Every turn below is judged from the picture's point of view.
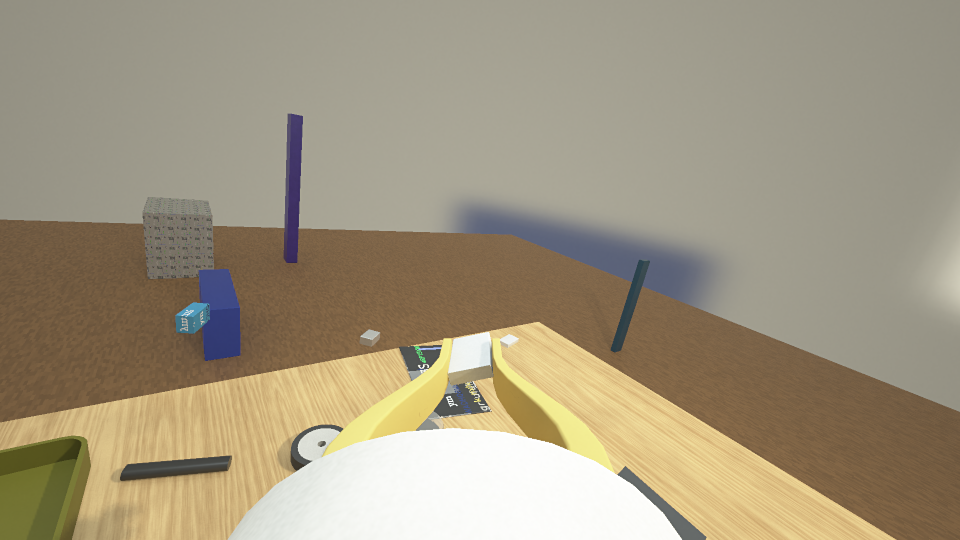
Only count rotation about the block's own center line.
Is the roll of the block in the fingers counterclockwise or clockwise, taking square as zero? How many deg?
13° counterclockwise

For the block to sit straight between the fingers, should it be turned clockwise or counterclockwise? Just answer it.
clockwise
